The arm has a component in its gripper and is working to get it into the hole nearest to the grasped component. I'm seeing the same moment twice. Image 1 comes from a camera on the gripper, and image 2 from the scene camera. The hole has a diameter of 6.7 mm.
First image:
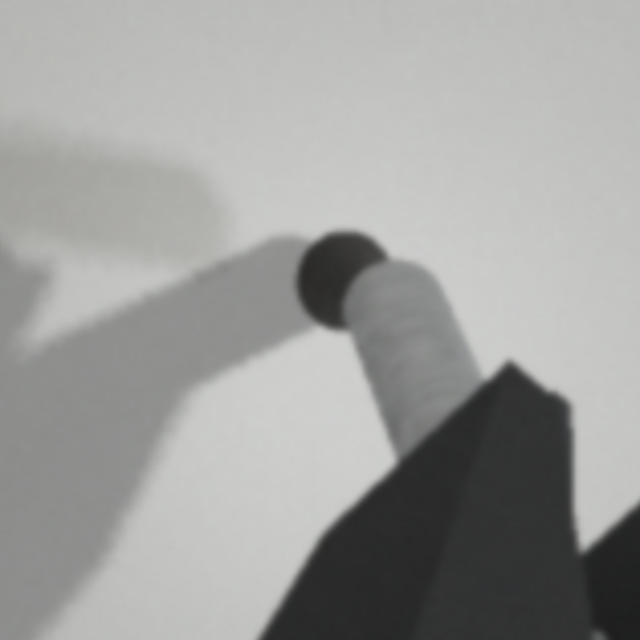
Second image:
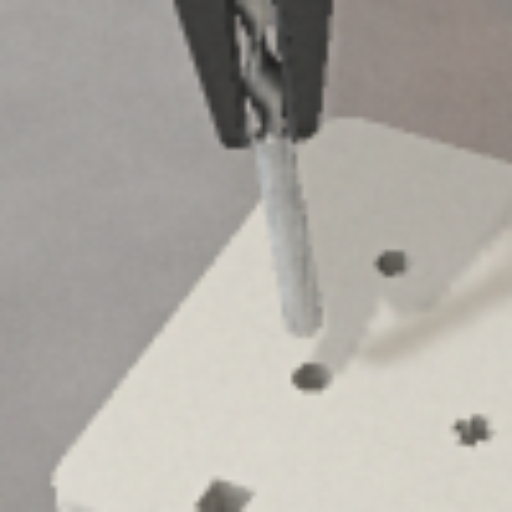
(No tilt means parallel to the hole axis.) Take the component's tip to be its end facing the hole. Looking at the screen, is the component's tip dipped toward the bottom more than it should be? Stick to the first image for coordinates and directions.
No

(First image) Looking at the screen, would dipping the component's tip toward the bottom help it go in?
Yes

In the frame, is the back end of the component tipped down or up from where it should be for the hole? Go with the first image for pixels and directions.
down

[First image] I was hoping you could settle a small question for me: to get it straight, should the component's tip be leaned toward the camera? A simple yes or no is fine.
Yes

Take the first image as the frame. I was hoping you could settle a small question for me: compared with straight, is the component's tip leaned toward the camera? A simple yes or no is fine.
No

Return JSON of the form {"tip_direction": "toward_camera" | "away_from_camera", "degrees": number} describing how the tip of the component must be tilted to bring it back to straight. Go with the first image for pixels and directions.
{"tip_direction": "toward_camera", "degrees": 6}

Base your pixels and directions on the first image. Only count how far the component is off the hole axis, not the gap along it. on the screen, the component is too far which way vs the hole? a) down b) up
a

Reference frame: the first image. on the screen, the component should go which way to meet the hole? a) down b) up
b

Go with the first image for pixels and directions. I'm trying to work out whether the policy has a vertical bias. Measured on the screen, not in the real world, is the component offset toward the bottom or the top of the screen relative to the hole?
Bottom
